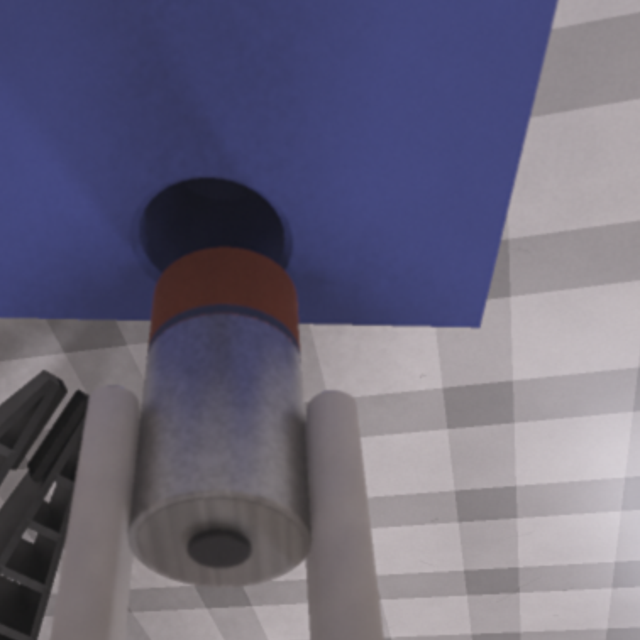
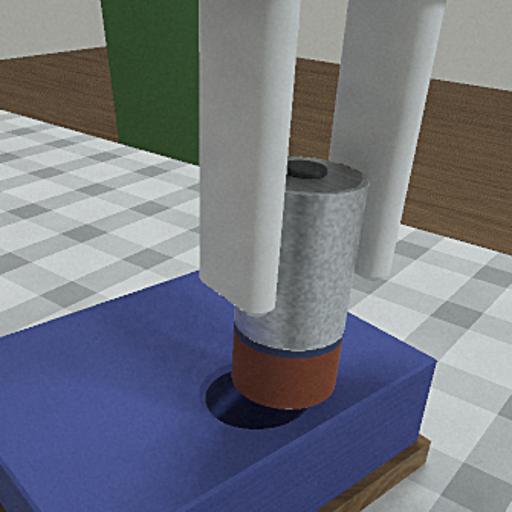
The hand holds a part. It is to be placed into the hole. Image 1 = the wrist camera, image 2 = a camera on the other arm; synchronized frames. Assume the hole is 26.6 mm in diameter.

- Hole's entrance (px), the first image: x=211, y=243
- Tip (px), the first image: x=225, y=301
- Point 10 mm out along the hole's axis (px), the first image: x=206, y=280
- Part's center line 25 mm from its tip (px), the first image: x=222, y=408
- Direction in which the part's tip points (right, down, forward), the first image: [0.02, -0.72, 0.69]
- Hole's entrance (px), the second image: x=255, y=392
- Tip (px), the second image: x=283, y=378
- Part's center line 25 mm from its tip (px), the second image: x=292, y=287
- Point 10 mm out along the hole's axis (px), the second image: x=255, y=361
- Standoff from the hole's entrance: 7.3 mm
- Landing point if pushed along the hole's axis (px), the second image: x=282, y=401
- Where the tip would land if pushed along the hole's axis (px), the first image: x=228, y=274
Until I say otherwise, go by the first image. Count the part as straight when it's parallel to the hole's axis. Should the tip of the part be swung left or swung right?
It should be swung right.
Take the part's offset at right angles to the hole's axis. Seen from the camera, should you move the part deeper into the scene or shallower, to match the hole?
Shallower
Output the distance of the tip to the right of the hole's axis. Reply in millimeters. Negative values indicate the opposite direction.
+3.8
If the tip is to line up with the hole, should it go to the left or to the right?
Left
